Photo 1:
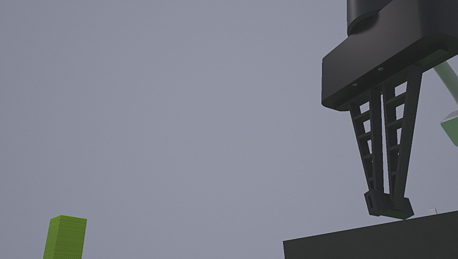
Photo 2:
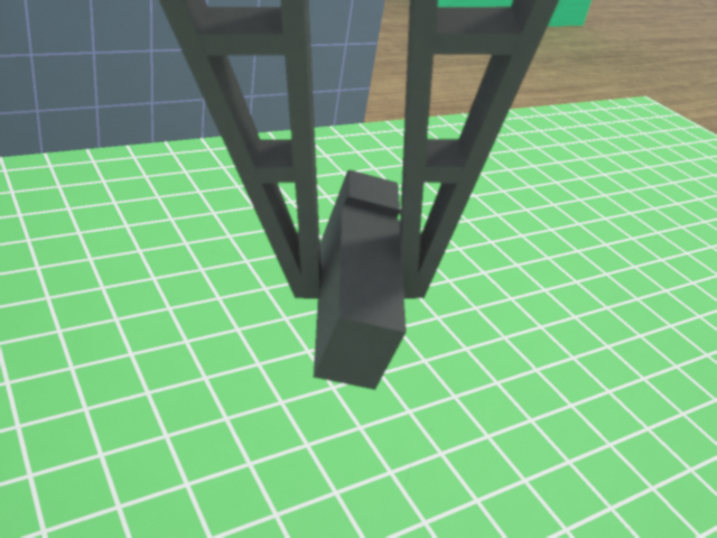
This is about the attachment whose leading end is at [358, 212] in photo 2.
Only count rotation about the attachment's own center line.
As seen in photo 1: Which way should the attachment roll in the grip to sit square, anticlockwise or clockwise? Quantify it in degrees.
clockwise, 18°
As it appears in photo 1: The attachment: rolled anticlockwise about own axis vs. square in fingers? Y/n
yes
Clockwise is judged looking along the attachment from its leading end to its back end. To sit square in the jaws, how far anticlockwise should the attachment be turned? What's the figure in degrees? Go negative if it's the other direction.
-18
